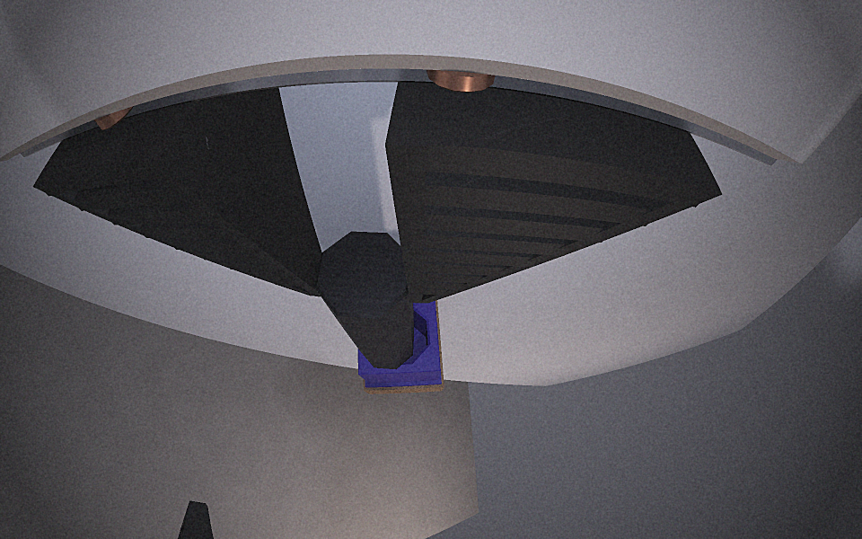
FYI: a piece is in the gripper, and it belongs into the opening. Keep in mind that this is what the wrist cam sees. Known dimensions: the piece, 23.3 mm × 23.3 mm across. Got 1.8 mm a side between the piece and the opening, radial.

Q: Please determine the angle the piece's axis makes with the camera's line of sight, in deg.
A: 14
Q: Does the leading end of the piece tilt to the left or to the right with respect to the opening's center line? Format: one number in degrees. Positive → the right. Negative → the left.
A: -1
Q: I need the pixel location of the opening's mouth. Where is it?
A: (397, 333)
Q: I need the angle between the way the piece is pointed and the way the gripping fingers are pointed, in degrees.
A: 0
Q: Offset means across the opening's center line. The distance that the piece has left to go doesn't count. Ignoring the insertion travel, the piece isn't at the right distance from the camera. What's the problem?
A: It's too close to the camera.
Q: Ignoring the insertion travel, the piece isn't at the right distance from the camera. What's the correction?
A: Move it farther from the camera.
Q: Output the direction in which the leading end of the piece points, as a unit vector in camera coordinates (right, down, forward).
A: [-0.04, 0.44, 0.90]
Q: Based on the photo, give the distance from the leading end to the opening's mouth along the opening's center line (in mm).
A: 0
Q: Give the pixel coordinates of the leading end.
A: (387, 343)
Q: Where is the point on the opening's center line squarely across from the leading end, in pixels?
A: (397, 333)
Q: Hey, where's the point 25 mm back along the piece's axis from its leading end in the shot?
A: (381, 327)
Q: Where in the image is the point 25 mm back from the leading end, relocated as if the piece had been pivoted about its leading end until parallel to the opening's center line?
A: (381, 327)
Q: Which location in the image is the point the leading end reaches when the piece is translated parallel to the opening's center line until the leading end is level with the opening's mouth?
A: (387, 343)
